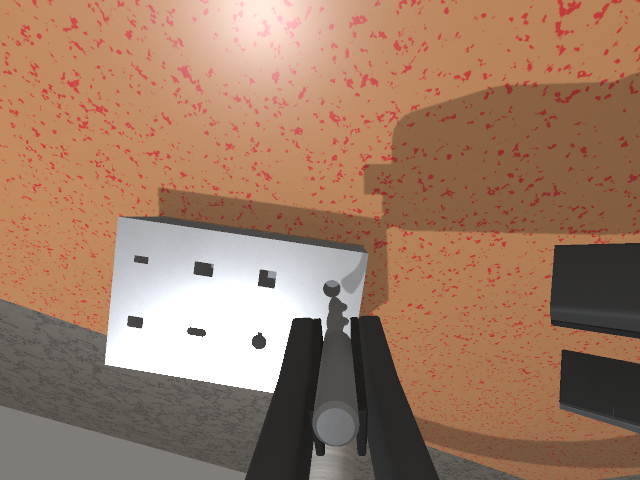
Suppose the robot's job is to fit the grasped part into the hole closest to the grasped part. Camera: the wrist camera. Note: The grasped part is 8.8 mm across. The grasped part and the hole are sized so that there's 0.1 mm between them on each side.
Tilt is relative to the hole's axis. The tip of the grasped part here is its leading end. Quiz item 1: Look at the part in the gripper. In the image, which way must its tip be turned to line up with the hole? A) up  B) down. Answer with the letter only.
A
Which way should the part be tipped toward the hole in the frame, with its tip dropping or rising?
rising
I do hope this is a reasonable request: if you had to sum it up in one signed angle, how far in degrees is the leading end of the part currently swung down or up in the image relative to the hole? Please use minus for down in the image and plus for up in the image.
-2°
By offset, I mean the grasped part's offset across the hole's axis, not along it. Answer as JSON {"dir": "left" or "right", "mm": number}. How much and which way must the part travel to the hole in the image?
{"dir": "left", "mm": 3.2}
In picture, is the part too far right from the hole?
Yes
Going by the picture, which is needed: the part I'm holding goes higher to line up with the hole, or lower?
higher
